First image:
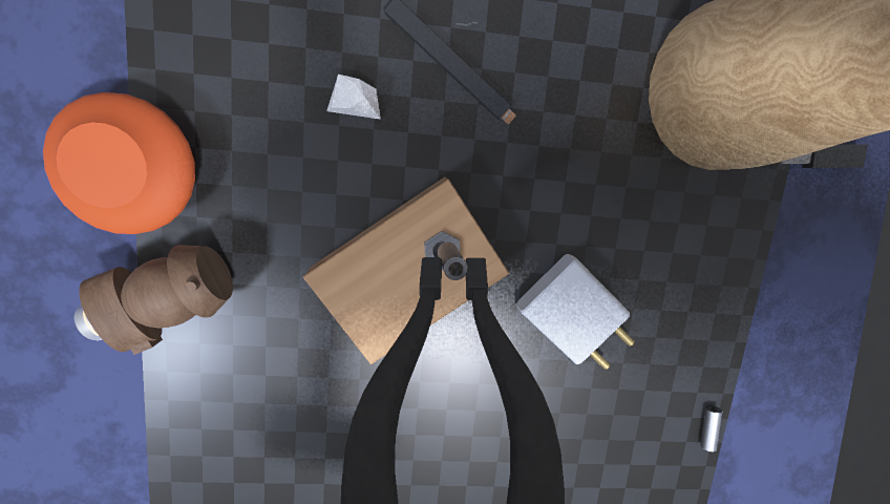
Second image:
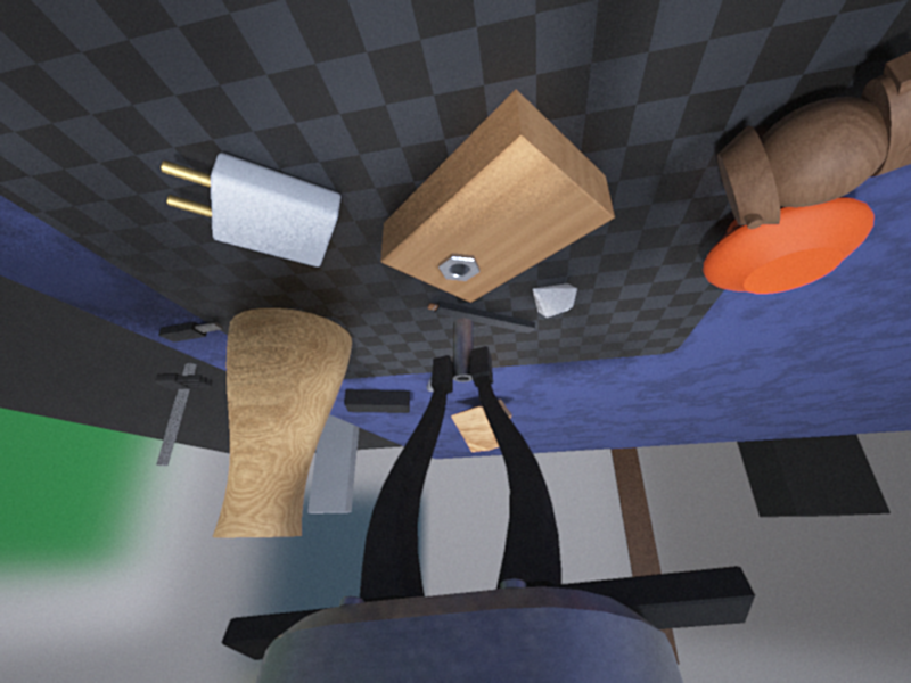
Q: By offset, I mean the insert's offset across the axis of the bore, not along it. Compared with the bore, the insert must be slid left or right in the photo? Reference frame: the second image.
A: Left

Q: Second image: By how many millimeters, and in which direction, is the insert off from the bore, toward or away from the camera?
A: 4.9 mm away from the camera

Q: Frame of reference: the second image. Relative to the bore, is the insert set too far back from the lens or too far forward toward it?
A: Too far back from the lens, 4.9 mm.

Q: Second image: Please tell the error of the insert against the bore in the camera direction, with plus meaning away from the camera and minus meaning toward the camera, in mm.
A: +4.9 mm
